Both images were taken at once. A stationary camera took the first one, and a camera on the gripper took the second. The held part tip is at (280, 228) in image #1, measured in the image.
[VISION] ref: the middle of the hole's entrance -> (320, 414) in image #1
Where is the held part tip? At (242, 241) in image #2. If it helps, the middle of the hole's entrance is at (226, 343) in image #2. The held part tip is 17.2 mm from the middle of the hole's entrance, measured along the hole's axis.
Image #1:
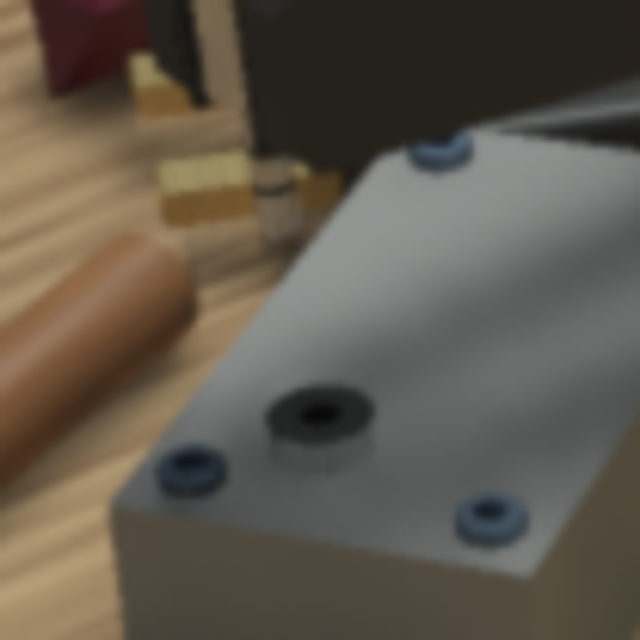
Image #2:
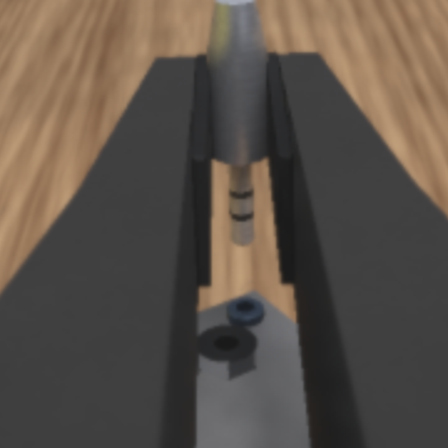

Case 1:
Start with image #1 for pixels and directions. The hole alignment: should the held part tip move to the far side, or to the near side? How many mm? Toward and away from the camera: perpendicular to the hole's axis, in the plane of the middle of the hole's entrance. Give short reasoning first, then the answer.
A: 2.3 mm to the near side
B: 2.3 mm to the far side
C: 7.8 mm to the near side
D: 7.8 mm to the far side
Image #1: leading end at (280, 228), hole at (320, 414)
Image #2: leading end at (242, 241), hole at (226, 343)
Let g be the gap along the axis, d the offset away from image #1's camera, and s the offset to the right in image #1
s ≈ -1.8 mm
In image #1 it looks 15.8 mm out along the axis: 0.84 g + 0.54 d = 15.8
In image #2 it looks 2.9 mm across the axis (right is positive): 0.85 d - 0.53 s = 2.9
Solving: g = 17.3 mm, d = 2.3 mm
Answer: A
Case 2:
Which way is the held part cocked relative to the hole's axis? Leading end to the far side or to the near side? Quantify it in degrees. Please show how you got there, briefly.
Leading end at (280, 228)
10 mm back along its center line: (264, 126)
If it were straight, that would be at (269, 124)
The difference has a component of 1.6 px to the near side
At about 5.97 px/mm, that's 1.6 / 5.97 = 0.3 mm
Its top leans asin(0.3 / 10) = 2° that way, so its leading end points to the far side
Answer: 2 degrees to the far side
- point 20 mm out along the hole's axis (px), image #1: (299, 211)
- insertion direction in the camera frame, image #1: [0.07, 0.84, 0.54]
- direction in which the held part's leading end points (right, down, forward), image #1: [0.11, 0.82, 0.56]
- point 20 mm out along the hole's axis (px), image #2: (222, 226)
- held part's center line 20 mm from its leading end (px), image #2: (238, 113)
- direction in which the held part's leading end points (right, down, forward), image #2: [0.03, 0.95, 0.31]
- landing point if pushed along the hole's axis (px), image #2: (245, 341)
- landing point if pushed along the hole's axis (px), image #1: (298, 402)
